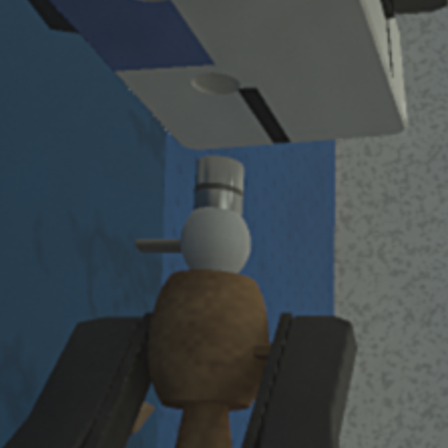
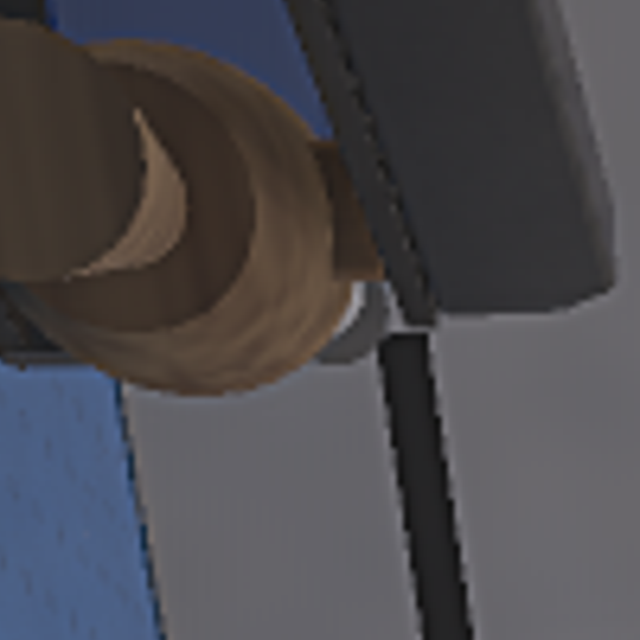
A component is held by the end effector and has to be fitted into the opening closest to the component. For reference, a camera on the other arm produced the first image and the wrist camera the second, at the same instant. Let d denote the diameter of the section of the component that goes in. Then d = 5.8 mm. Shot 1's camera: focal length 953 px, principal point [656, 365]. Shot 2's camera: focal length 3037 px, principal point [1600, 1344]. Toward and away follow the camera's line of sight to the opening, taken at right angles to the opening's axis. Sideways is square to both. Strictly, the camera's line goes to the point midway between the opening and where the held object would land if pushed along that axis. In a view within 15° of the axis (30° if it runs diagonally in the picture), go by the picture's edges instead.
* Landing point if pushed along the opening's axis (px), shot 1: [216, 83]
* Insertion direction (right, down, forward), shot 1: [-0.13, -0.97, 0.18]
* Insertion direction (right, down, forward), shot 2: [-0.28, -0.22, 0.94]
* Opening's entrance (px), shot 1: [216, 83]
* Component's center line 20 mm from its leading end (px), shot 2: [199, 234]
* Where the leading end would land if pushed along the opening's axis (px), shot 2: [329, 305]
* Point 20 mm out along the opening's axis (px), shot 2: [280, 262]
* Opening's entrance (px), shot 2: [328, 306]
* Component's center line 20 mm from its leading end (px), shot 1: [211, 310]
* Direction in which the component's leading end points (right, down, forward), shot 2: [-0.18, -0.23, 0.96]

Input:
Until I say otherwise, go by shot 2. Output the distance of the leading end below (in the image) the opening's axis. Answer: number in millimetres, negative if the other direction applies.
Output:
0.0

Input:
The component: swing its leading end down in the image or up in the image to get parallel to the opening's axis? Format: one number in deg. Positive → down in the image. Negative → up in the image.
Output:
1
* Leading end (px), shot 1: [220, 164]
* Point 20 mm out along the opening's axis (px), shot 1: [223, 224]
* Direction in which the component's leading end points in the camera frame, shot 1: [-0.03, -0.98, 0.19]
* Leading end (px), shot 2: [303, 281]
